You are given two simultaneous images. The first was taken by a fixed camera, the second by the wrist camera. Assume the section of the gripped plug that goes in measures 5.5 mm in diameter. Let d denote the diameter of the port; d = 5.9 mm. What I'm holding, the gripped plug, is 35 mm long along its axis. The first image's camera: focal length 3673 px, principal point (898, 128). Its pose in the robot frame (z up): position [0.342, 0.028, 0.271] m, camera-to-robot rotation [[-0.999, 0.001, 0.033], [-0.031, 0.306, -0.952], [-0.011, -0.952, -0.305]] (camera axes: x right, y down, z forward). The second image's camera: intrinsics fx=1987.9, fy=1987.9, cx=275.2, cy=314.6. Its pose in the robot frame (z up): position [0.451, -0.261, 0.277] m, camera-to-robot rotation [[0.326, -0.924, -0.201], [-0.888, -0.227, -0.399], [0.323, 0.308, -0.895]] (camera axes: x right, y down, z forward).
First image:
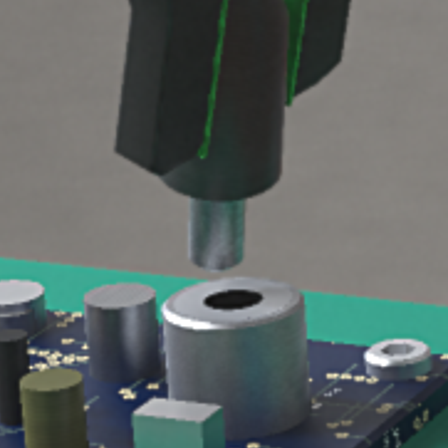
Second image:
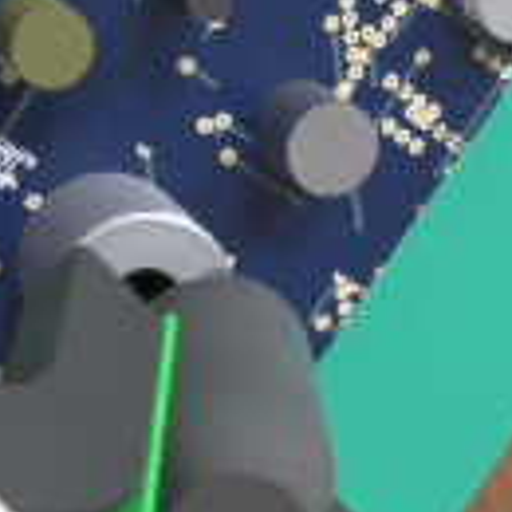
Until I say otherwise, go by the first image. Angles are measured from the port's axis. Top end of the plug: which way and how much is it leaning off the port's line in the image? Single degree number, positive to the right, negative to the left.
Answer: 5°

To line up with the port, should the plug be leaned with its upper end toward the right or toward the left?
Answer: Its upper end should be leaned toward the left.

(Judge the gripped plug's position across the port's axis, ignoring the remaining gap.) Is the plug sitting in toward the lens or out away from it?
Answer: out

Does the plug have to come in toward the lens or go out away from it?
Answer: in

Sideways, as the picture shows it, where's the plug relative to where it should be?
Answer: Too far left

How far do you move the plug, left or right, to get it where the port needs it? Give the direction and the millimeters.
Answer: 1 mm right

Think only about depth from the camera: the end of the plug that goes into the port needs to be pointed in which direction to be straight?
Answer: Toward the camera

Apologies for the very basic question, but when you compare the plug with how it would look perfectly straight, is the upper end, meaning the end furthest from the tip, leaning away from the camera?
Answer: No
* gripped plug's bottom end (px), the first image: (215, 261)
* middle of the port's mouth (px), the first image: (233, 300)
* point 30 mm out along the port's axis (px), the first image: (212, 7)
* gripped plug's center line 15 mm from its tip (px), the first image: (220, 133)
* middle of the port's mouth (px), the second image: (144, 305)
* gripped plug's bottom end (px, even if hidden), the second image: (212, 298)
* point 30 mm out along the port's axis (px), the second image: (279, 460)
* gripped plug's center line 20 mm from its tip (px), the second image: (224, 418)
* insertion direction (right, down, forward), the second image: [-0.32, -0.31, 0.89]
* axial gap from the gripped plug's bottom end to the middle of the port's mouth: 3 mm
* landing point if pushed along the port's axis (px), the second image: (201, 287)
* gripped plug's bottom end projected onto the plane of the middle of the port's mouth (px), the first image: (217, 287)

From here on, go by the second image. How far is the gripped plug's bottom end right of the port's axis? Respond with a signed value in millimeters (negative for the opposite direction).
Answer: 4

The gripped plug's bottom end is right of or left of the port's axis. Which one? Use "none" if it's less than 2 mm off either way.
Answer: right
